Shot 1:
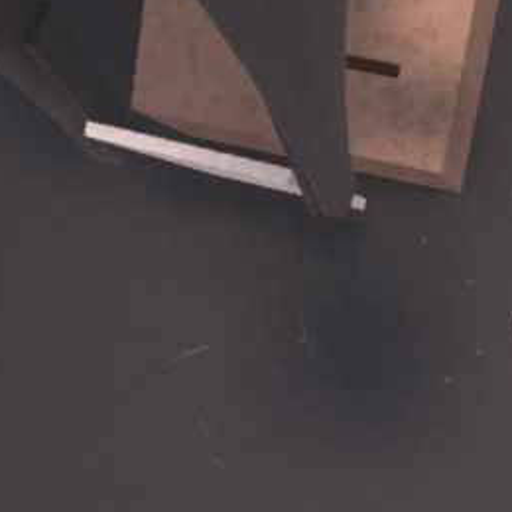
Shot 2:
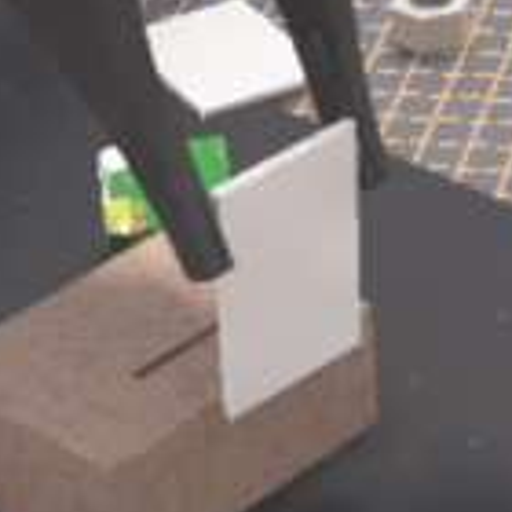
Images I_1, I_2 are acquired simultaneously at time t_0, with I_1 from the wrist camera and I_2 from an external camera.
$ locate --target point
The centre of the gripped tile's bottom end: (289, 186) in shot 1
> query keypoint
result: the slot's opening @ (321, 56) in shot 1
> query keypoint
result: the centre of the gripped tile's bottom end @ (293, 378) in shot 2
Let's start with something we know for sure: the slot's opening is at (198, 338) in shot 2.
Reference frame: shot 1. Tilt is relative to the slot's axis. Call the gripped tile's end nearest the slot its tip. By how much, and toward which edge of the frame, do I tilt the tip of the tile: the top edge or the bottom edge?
2° toward the bottom edge
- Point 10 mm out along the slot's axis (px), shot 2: (193, 296)
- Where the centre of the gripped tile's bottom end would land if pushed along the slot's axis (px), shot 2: (294, 390)
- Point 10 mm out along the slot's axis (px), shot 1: (306, 41)
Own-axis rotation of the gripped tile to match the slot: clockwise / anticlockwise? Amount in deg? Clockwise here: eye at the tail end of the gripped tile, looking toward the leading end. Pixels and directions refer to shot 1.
1° anticlockwise
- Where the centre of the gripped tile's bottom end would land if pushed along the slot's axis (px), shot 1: (294, 188)
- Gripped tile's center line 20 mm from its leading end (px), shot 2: (289, 292)
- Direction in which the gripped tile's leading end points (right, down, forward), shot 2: [0.04, 0.73, 0.69]
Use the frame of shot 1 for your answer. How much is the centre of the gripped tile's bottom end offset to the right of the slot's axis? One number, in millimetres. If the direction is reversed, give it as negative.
-7.6
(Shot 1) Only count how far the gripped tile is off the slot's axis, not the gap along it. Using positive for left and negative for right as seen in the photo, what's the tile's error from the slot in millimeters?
+7.6 mm
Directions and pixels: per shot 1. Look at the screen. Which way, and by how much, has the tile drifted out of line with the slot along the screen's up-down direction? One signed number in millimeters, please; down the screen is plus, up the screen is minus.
+28.3 mm
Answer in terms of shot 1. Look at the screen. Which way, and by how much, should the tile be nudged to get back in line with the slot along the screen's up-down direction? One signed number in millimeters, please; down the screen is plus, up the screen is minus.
-28.3 mm
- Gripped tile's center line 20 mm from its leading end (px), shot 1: (255, 175)
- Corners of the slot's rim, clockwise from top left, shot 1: (245, 33), (401, 64), (398, 78), (243, 47)
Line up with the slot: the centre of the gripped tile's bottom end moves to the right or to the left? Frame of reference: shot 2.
Left
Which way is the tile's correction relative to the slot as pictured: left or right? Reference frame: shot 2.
Left
